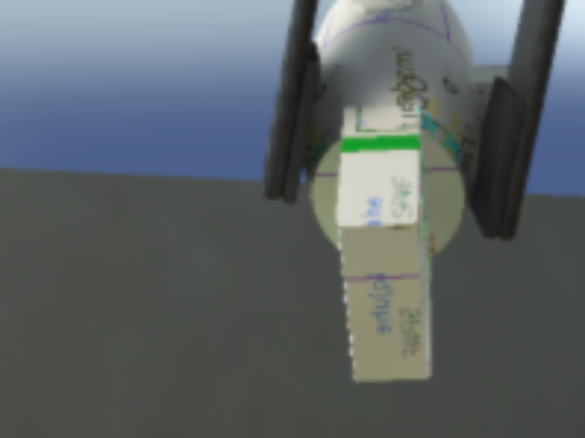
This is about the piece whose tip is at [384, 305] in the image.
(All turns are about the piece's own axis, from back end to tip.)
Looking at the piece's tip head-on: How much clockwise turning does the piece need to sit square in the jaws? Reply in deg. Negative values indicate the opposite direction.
16
